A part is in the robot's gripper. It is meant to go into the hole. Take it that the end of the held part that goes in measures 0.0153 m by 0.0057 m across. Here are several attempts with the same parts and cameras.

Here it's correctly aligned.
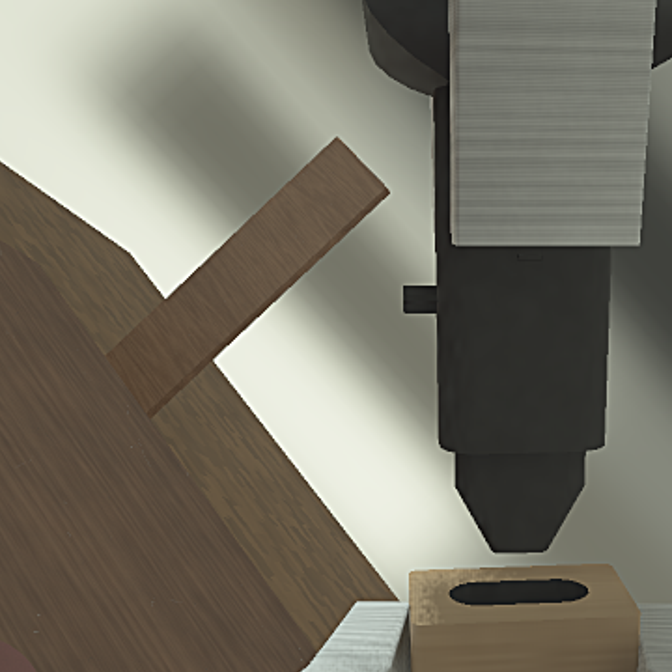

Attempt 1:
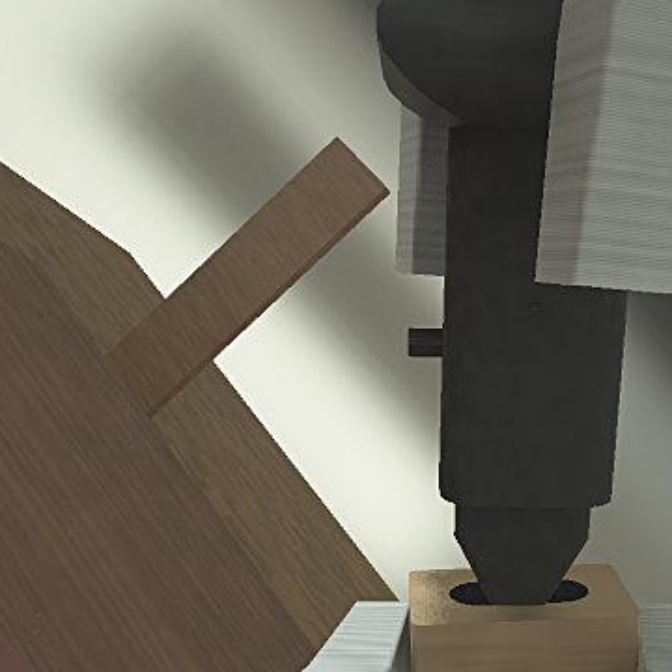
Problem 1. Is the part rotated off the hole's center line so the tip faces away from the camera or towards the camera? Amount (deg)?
1° away
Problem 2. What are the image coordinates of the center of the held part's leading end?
(518, 601)
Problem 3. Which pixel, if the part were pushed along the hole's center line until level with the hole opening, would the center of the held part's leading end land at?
(517, 609)
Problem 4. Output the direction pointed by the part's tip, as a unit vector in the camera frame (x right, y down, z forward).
[-0.04, 0.96, 0.29]
